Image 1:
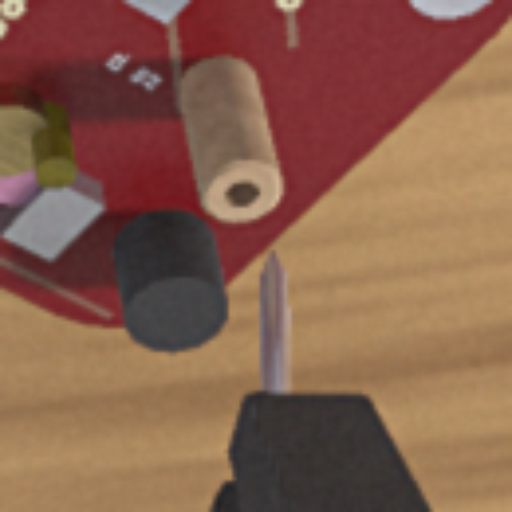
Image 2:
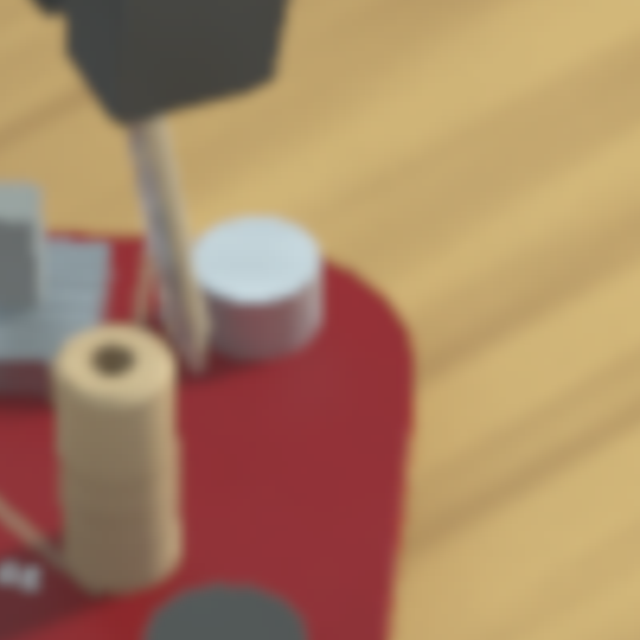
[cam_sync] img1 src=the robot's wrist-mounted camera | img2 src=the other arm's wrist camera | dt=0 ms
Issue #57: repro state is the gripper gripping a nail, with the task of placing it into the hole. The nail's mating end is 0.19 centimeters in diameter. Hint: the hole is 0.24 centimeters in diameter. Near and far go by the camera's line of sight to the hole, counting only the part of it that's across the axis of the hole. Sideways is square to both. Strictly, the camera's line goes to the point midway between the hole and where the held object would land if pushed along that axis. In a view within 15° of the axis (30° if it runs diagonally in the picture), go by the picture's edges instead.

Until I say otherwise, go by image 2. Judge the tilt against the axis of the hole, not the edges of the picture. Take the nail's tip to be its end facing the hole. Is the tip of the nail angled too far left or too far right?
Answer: Too far right

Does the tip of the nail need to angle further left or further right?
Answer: Further left

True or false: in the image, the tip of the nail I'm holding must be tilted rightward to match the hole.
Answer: False

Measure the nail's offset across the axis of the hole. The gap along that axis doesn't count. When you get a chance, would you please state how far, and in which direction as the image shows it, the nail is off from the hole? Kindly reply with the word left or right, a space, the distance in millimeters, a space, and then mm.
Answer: right 4.0 mm

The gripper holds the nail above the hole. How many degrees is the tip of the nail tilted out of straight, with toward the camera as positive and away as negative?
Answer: -3°

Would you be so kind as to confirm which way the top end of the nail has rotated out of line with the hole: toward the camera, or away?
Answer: Toward

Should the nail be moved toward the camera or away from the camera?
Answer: away from the camera

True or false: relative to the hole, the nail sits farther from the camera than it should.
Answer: False
